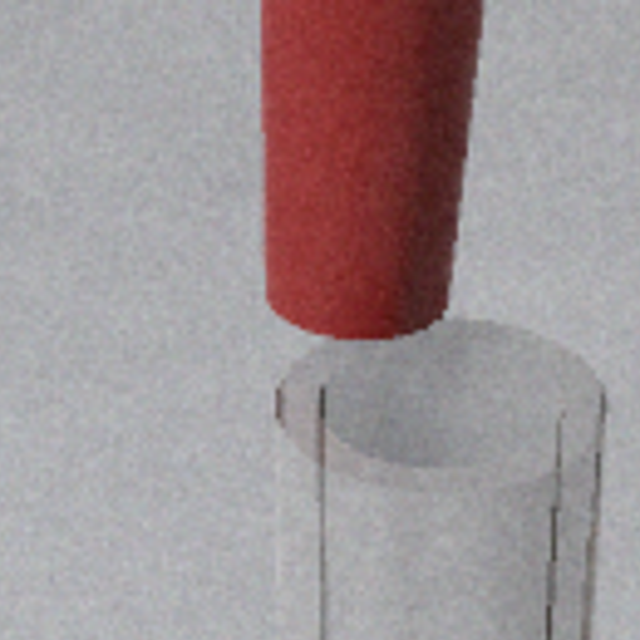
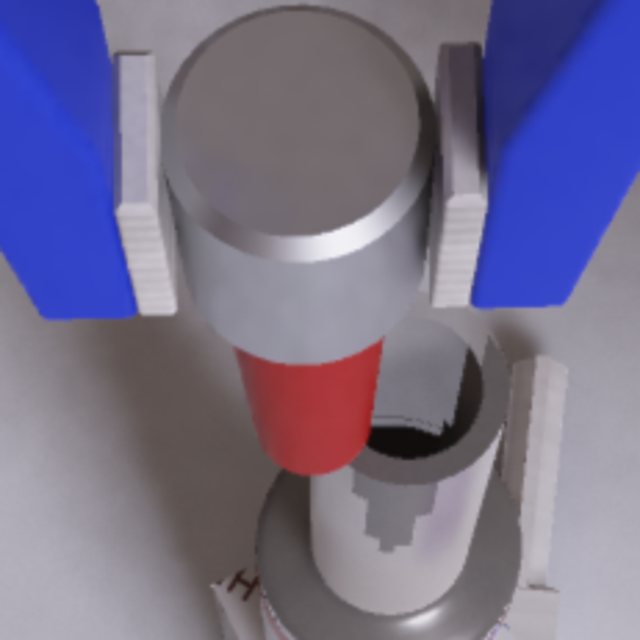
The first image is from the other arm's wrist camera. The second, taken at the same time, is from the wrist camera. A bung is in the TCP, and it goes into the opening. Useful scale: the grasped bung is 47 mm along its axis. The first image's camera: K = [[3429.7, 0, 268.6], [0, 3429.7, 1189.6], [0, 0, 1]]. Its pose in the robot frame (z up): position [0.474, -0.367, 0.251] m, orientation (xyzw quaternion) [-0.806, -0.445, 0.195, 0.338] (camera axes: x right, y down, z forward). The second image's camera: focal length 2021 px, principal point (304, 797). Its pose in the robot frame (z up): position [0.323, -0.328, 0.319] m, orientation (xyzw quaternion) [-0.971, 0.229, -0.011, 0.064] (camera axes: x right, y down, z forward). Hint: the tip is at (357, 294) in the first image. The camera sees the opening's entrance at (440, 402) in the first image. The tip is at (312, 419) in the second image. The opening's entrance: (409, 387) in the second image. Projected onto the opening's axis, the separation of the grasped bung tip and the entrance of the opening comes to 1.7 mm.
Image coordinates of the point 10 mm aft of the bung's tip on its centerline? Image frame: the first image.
(367, 105)
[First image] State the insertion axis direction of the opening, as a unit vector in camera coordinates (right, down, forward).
[0.01, 0.72, 0.70]
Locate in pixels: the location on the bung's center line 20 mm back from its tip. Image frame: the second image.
(307, 316)
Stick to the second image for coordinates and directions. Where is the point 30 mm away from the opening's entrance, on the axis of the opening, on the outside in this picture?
(428, 235)
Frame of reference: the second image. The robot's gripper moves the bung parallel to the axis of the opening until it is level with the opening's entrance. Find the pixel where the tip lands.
(312, 426)
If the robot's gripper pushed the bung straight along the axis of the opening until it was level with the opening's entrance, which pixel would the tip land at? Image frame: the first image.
(357, 325)
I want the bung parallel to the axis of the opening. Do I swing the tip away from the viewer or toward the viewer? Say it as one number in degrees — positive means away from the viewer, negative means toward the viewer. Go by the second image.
2
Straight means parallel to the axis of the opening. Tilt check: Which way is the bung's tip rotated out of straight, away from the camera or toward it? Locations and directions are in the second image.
The tip is rotated 2° toward the camera.
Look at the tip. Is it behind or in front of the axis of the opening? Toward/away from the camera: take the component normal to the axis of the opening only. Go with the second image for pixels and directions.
in front
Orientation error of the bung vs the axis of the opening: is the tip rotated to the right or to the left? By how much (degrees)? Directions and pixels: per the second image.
right, 1 degree
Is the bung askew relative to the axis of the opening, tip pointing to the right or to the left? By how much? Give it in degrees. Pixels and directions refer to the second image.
right, 1 degree
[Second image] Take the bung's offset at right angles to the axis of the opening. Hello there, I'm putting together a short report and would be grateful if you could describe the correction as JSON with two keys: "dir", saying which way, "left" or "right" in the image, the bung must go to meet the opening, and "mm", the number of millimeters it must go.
{"dir": "right", "mm": 7.5}
